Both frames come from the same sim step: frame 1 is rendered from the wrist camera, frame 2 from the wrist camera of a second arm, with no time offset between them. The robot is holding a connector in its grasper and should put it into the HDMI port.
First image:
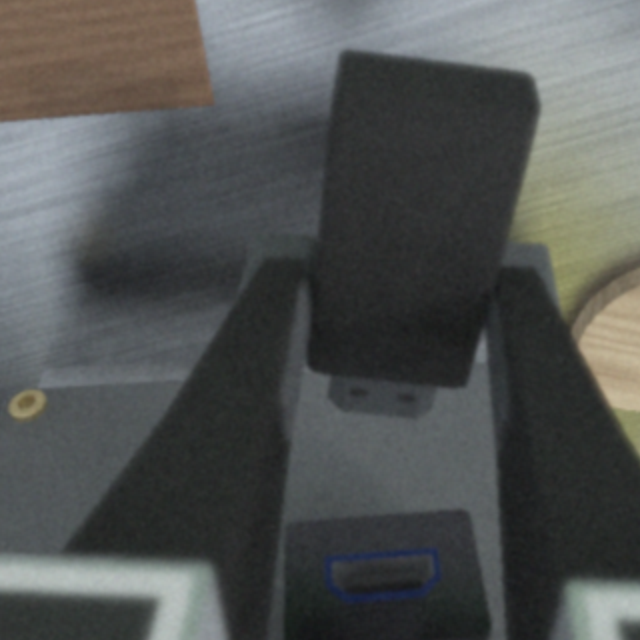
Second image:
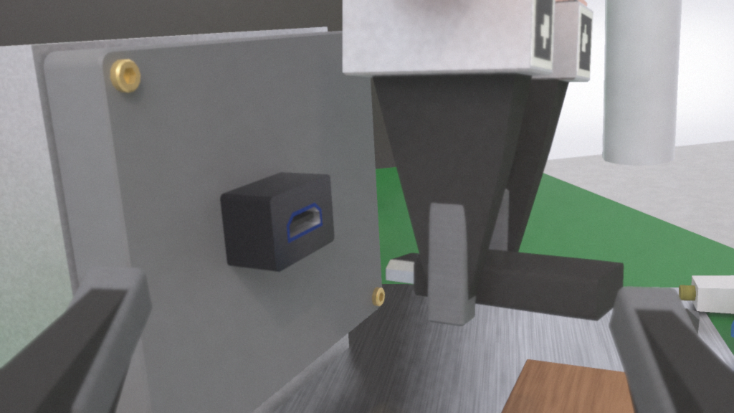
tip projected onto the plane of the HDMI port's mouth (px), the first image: [377, 516]

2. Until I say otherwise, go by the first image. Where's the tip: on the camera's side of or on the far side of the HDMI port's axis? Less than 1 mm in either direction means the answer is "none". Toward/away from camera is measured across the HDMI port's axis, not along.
far side
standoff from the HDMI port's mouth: 26 mm
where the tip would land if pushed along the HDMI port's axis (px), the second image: [307, 254]
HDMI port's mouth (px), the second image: [304, 220]
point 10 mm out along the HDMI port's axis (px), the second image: [339, 223]
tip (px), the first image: [379, 402]
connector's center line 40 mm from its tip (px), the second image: [565, 285]

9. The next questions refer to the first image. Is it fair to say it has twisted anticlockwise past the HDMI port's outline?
No
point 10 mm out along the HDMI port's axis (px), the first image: [384, 535]
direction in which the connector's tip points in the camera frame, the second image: [-0.84, -0.06, 0.55]

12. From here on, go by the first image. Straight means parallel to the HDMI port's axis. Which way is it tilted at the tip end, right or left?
left

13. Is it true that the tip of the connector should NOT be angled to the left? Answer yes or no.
yes
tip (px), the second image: [400, 265]
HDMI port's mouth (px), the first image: [383, 575]
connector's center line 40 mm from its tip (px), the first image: [423, 157]
